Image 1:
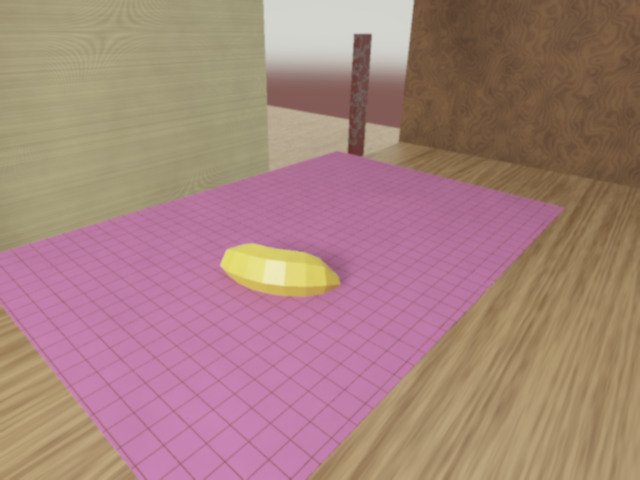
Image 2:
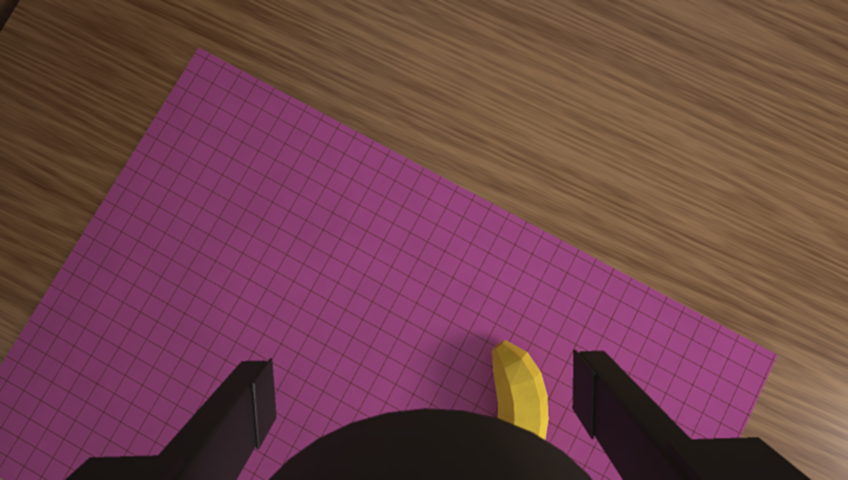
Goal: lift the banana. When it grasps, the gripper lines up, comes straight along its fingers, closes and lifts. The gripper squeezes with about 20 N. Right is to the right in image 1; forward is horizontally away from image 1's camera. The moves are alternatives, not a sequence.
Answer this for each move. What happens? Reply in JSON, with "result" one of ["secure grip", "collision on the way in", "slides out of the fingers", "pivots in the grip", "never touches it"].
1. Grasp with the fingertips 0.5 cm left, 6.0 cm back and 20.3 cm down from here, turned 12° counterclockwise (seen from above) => {"result": "never touches it"}
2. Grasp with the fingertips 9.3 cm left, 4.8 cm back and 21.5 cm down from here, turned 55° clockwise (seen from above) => {"result": "secure grip"}
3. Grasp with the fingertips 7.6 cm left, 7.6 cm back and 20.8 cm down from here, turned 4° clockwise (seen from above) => {"result": "secure grip"}
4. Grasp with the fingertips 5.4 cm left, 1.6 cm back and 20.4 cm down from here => {"result": "collision on the way in"}
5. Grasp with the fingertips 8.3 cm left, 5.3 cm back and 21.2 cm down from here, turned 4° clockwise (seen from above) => {"result": "secure grip"}
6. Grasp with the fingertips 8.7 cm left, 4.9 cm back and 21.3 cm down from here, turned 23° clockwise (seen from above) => {"result": "secure grip"}
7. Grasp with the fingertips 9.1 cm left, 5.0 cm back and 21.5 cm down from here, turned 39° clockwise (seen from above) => {"result": "secure grip"}
